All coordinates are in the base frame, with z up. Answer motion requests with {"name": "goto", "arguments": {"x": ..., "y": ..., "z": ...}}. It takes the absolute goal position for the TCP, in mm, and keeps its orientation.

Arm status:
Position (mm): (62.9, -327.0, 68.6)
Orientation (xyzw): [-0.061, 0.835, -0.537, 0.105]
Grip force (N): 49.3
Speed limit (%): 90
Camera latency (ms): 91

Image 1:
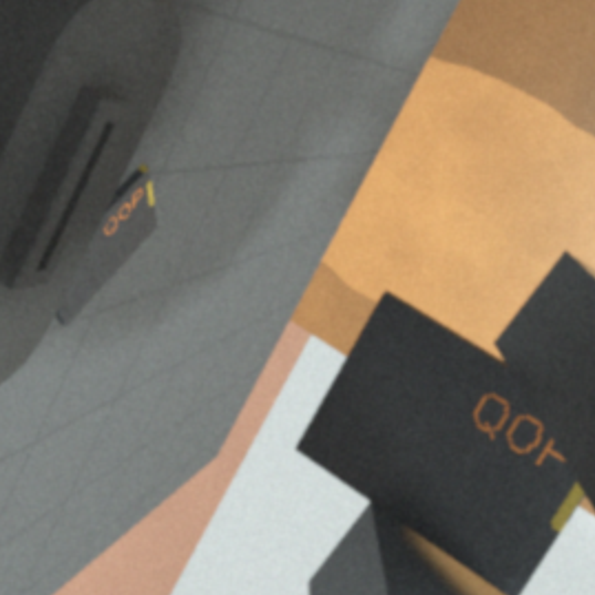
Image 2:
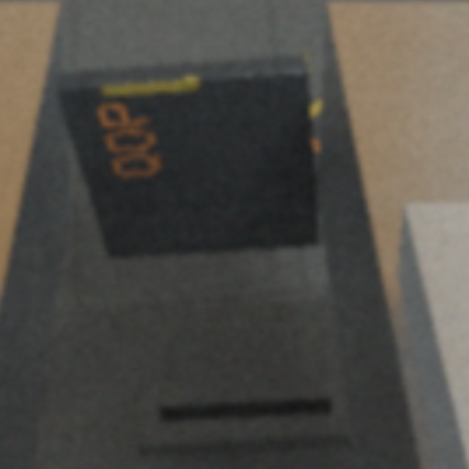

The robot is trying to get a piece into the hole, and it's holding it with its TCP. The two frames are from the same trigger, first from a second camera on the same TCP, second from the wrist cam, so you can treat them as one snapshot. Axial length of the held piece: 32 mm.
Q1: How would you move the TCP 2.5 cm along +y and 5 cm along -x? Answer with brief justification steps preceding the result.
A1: Now at (62.9, -327.0, 68.6)
Move by (-50.0, 25.0, 0.0)
x: 62.9 - 50.0 = 12.9
y: -327.0 + 25.0 = -302.0
z: 68.6 + 0.0 = 68.6
=> {"name": "goto", "arguments": {"x": 12.9, "y": -302.0, "z": 68.6}}
